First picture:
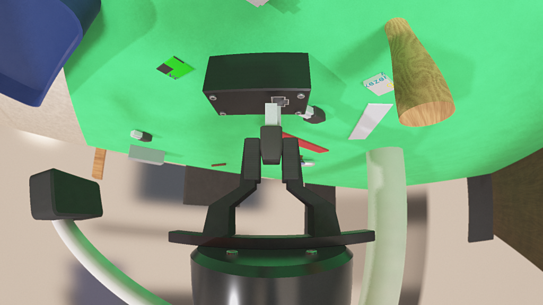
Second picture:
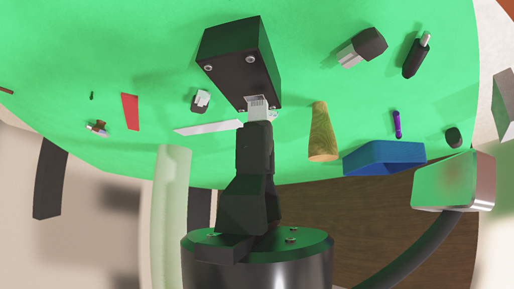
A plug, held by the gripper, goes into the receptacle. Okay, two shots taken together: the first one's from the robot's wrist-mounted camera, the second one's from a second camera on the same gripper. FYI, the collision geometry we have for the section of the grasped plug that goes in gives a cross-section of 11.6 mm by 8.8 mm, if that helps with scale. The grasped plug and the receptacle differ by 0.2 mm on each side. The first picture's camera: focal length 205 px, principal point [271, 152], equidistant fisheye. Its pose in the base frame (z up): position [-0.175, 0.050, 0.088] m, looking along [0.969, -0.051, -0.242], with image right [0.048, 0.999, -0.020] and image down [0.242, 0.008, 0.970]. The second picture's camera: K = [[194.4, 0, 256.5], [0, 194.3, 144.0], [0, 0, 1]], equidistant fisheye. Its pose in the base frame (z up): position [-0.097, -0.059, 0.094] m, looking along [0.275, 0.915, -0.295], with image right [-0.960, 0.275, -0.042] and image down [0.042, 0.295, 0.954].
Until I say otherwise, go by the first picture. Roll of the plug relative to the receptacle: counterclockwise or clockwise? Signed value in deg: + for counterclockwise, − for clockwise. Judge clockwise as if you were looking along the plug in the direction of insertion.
-3
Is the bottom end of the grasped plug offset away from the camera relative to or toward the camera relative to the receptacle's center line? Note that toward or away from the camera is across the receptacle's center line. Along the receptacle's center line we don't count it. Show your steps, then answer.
The first picture: tip at [271, 107], receptacle at [278, 102]
The second picture: tip at [258, 102], receptacle at [254, 98]
Let g be the gap along the axis, d the offset away from the first picture's camera, and s the offset to the right in the first picture
s ≈ -4.3 mm
In the first picture it looks 3.4 mm out along the axis: 0.88 g + 0.47 d + 0.01 s = 3.4
In the second picture it looks 2.1 mm across the axis (right is positive): -0.96 d + 0.27 s = 2.1
Solving: g = 5.7 mm, d = -3.4 mm
Answer: toward
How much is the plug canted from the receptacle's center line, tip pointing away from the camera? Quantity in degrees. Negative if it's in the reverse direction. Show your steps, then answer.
If it were straight, the plug would be seen about 63° from end-on
It's seen about 61° from end-on
Its tail end leans 63 - 61 = 2° toward the camera, so its tip points away from the camera
Answer: 2
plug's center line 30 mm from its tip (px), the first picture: [271, 156]
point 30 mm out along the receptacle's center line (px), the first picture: [277, 149]
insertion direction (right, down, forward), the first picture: [0.02, -0.97, 0.24]
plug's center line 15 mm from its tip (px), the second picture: [258, 124]
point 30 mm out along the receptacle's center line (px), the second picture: [252, 141]
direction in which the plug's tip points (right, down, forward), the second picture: [0.00, -0.96, 0.28]
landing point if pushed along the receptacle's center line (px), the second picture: [258, 94]
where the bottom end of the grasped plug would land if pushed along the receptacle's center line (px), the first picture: [271, 99]
